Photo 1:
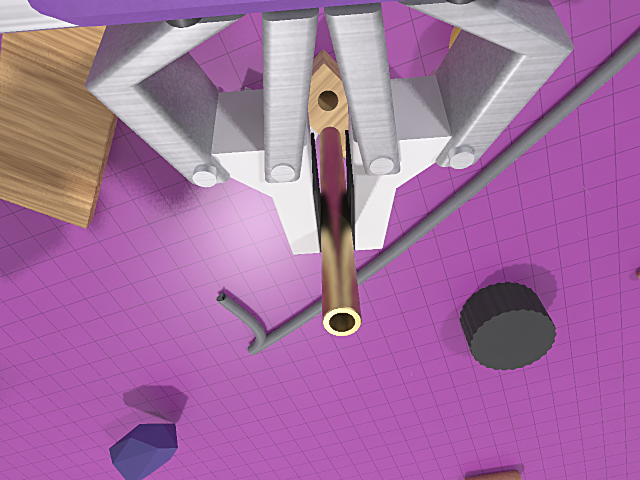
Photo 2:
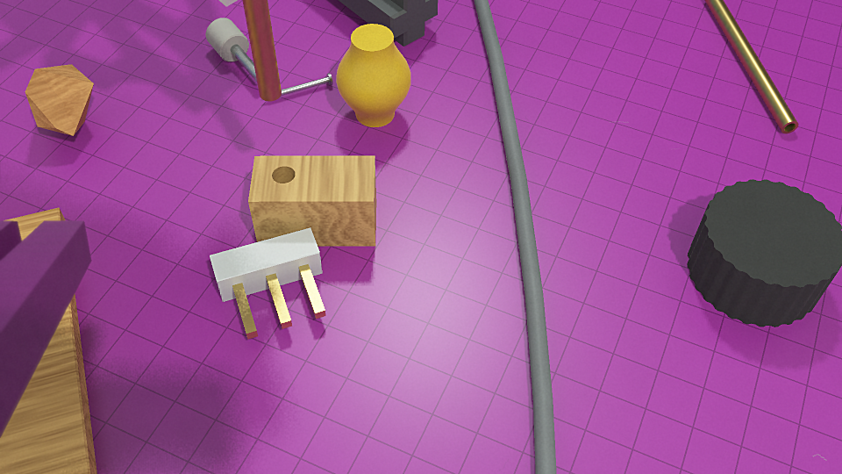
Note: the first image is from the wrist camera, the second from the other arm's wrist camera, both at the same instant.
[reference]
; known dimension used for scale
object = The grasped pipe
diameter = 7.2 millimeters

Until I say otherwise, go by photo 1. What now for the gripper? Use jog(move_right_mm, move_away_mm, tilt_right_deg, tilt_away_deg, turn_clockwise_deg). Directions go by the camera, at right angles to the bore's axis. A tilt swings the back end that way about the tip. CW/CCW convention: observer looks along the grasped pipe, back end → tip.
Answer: jog(0.2, -0.3, 0, 0, 0)
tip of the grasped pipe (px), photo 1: (330, 136)
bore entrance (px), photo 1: (328, 100)
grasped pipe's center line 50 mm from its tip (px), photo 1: (334, 209)
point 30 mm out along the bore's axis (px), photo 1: (329, 126)
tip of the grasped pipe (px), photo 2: (270, 93)
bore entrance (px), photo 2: (283, 174)
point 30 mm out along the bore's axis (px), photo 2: (273, 113)
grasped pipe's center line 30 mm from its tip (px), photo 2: (258, 18)
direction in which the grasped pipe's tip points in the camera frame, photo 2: [-0.01, 0.62, 0.78]
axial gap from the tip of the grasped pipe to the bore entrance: 39.2 mm
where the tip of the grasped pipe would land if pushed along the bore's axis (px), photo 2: (283, 175)
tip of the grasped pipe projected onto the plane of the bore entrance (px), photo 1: (327, 101)
